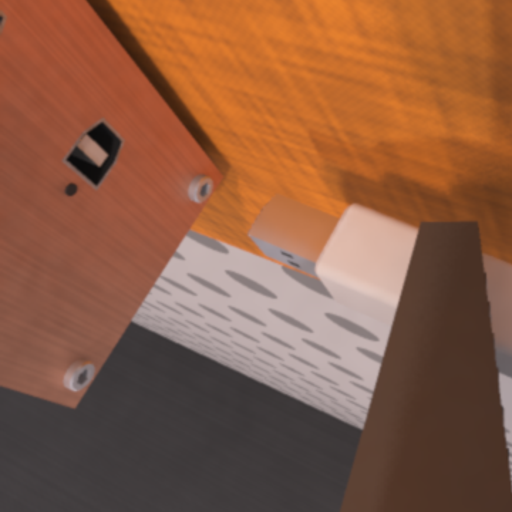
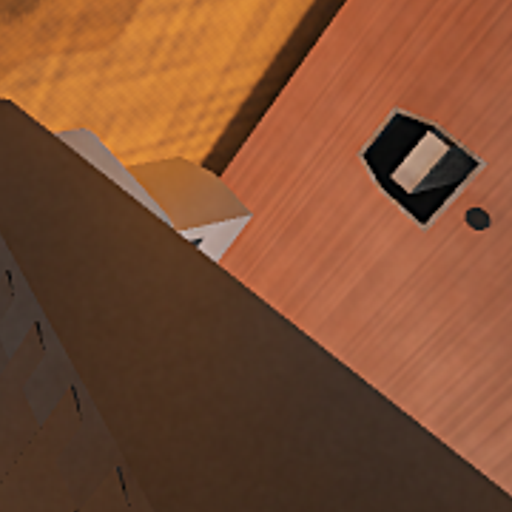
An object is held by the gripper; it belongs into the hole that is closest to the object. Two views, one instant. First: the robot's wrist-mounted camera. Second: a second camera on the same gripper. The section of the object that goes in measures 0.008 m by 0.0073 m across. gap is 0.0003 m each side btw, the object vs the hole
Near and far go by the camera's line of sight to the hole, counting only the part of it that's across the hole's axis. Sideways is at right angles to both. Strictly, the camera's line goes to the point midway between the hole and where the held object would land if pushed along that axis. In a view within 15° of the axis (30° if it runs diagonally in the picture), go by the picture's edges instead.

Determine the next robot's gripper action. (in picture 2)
It's lined up and straight, so guide it straight in.
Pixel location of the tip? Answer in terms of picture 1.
(268, 222)
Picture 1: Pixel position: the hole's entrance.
(97, 152)
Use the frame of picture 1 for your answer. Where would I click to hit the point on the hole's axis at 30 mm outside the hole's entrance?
(265, 221)
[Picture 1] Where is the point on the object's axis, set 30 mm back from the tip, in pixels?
(461, 302)
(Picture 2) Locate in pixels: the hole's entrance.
(414, 163)
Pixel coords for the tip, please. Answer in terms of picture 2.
(197, 211)
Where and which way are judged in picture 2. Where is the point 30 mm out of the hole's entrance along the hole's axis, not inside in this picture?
(203, 211)
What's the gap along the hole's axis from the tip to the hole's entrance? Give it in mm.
30.6 mm
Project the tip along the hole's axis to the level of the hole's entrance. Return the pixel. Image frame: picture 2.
(413, 162)
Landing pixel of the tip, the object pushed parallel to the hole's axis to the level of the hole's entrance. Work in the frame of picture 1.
(97, 151)
